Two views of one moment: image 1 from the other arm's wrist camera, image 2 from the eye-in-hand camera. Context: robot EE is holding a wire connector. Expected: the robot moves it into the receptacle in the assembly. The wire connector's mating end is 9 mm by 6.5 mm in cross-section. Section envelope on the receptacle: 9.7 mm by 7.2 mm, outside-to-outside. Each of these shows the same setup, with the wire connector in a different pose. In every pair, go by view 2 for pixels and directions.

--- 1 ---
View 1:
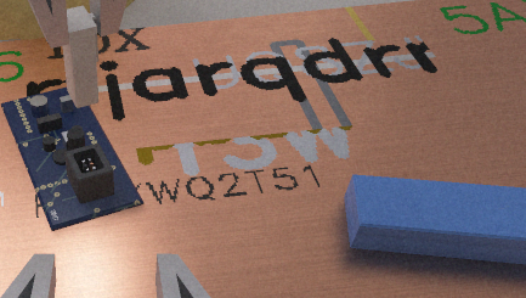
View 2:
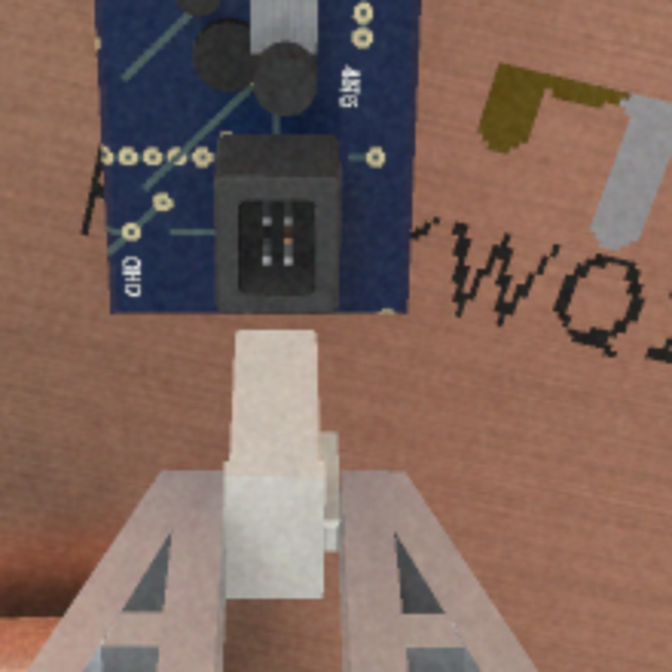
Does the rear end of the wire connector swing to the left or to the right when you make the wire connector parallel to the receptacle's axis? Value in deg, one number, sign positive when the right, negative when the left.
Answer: 0
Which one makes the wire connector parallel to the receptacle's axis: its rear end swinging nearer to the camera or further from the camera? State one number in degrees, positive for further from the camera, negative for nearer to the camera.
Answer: 0
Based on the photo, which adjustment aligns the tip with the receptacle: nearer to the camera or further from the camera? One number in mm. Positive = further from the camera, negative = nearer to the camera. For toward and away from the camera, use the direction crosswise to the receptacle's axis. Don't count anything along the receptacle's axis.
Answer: 0.0

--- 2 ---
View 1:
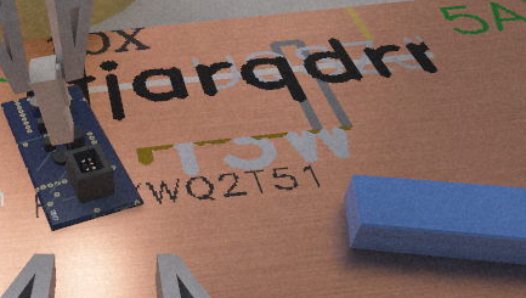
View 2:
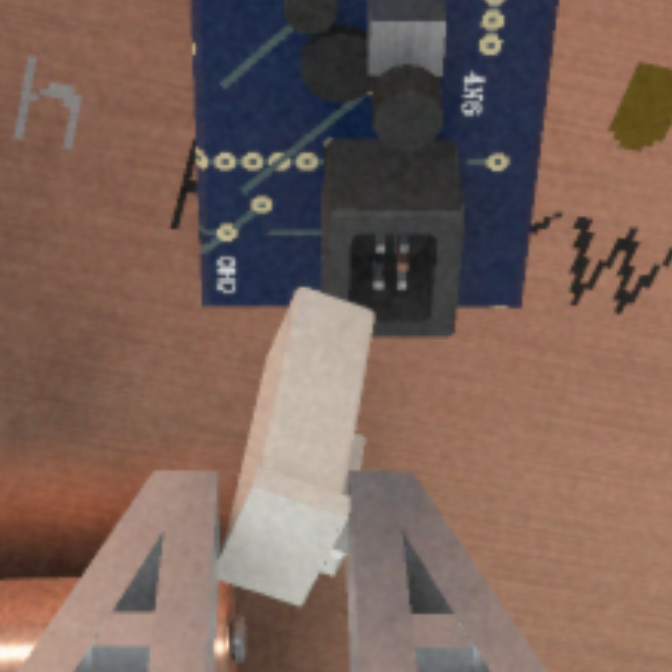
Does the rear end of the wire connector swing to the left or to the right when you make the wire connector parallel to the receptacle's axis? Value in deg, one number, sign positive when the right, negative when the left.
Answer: 8
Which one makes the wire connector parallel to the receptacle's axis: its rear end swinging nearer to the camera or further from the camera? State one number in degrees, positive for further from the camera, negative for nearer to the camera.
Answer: 1
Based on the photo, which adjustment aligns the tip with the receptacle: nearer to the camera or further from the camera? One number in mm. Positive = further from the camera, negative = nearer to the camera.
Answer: 3.1

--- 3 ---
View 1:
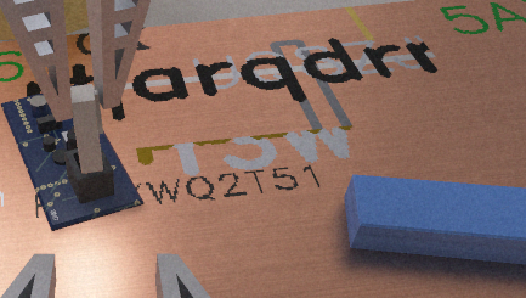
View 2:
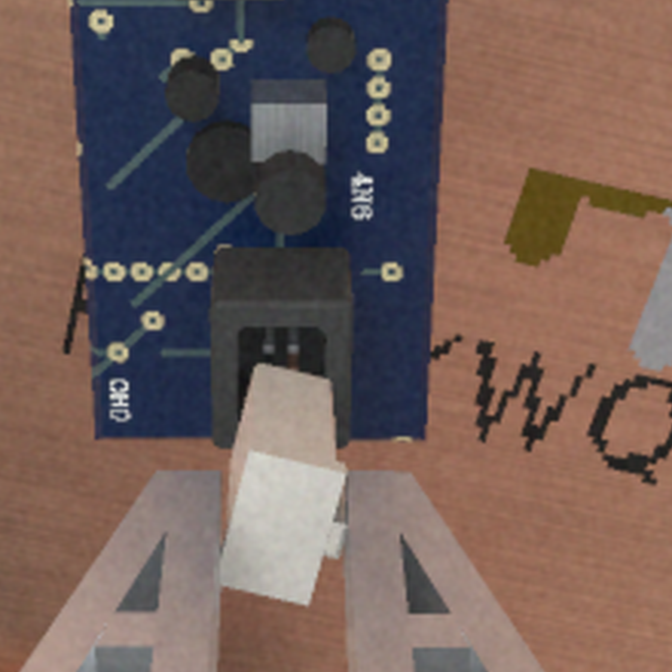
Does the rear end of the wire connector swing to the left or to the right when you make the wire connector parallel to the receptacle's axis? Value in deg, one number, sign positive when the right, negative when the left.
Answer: 0
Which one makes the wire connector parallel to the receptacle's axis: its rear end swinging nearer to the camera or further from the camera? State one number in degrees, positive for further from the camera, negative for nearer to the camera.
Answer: 12
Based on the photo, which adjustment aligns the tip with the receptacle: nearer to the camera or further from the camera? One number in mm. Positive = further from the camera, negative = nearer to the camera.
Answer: -3.3
